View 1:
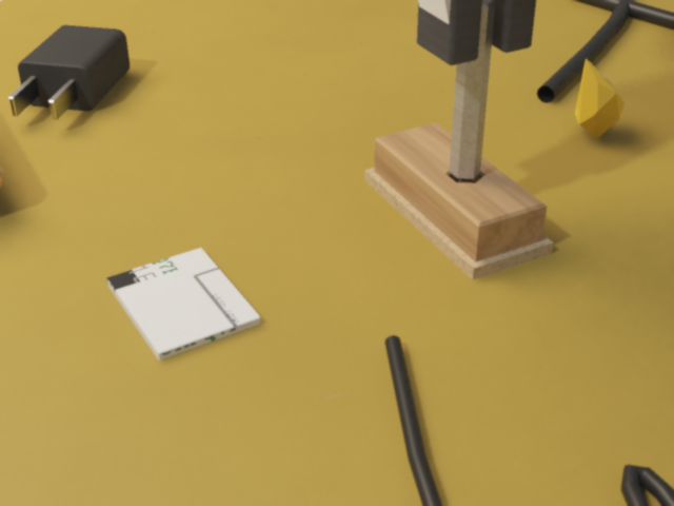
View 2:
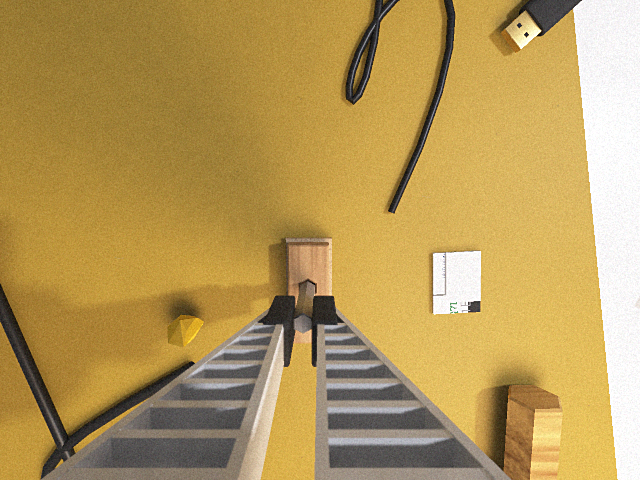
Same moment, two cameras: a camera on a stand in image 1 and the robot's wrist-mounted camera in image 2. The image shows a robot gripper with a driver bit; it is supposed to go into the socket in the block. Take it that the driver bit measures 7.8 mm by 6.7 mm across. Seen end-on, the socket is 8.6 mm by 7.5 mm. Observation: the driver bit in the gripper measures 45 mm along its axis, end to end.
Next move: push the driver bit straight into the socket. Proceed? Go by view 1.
Yes. It's lined up and straight, so slide it straight in.
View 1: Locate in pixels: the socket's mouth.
(465, 174)
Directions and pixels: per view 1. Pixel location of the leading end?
(464, 173)
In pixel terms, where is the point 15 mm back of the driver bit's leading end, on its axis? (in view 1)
(468, 118)
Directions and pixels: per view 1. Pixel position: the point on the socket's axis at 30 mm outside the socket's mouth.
(474, 61)
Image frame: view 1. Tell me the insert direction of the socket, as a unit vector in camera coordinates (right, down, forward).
[0.01, 0.83, 0.57]
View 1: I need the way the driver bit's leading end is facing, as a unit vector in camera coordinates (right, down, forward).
[0.00, 0.83, 0.56]
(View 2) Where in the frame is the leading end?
(307, 288)
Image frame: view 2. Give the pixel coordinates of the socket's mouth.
(307, 288)
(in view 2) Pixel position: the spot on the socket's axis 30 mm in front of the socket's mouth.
(304, 309)
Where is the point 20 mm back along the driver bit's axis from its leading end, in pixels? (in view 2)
(306, 302)
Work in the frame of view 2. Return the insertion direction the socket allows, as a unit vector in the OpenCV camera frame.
[0.00, -0.13, 0.99]
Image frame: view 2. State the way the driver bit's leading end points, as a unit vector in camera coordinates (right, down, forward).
[0.00, -0.14, 0.99]
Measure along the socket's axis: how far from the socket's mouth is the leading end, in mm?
0.2 mm
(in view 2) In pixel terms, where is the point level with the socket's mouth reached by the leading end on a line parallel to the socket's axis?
(307, 288)
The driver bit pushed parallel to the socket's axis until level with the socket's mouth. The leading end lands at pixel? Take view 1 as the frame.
(464, 173)
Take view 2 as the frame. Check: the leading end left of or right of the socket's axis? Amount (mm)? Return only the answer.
0.1 mm right
